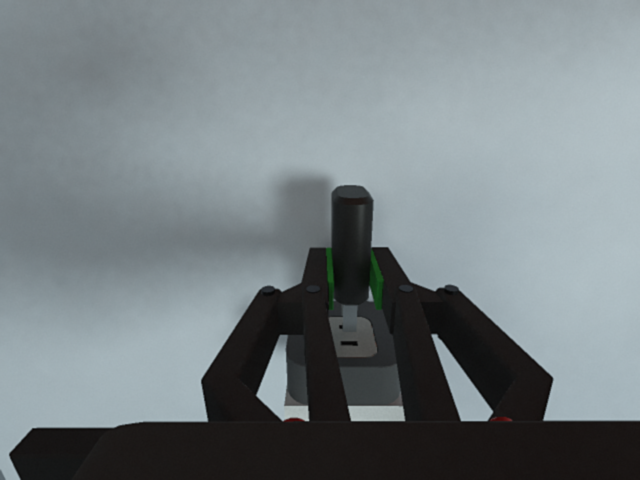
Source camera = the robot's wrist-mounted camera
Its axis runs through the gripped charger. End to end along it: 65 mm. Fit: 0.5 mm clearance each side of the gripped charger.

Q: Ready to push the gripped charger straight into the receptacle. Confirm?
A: Yes. It's lined up and straight, so guide it straight in.
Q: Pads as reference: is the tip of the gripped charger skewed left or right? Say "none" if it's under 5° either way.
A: none
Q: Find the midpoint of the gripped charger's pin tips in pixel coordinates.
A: (348, 323)
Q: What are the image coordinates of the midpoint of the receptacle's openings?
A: (348, 335)
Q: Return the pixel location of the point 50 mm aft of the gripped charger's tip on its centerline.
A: (350, 224)
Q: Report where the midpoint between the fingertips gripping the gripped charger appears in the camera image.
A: (348, 259)
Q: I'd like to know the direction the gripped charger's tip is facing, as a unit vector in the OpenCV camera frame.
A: [0.01, 0.93, 0.36]
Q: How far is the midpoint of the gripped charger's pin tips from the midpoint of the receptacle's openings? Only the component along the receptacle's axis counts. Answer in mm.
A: 7 mm
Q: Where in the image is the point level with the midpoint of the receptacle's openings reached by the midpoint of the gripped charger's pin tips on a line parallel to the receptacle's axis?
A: (348, 335)
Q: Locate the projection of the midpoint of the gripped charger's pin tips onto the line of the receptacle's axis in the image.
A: (348, 323)
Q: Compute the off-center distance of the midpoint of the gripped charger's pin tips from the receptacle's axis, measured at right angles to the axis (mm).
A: 0 mm
